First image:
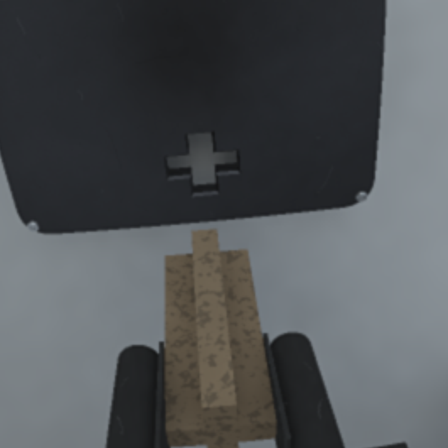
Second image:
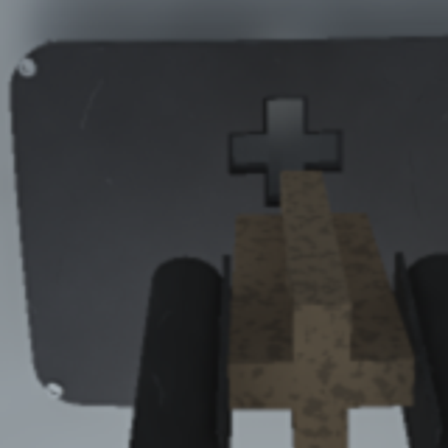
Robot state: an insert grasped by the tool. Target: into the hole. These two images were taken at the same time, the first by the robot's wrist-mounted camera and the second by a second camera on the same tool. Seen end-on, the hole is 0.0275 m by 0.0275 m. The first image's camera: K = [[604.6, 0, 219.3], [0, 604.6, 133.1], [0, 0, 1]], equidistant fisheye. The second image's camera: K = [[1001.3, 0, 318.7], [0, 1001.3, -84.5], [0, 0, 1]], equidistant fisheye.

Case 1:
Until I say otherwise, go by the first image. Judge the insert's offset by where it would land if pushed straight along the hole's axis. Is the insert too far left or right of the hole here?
left
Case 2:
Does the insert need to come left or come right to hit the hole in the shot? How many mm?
Right, 1.4 mm
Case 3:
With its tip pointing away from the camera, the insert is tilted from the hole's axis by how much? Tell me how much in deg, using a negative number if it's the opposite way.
0
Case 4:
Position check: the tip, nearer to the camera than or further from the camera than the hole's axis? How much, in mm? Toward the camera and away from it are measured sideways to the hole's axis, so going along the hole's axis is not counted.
Nearer, 0.4 mm
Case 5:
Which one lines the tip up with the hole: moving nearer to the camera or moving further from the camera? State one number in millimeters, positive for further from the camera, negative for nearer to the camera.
0.4
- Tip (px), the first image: [206, 261]
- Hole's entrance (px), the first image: [202, 165]
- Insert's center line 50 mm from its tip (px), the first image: [217, 389]
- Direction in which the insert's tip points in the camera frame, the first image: [-0.07, -0.49, 0.87]
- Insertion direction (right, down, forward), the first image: [-0.07, -0.49, 0.87]
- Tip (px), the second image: [301, 231]
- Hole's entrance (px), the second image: [286, 152]
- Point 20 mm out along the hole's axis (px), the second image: [288, 175]
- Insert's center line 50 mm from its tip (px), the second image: [315, 342]
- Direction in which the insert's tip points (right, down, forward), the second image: [-0.06, -0.04, 1.00]
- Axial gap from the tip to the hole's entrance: 57.2 mm
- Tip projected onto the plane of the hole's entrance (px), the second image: [291, 154]
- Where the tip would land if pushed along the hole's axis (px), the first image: [199, 164]
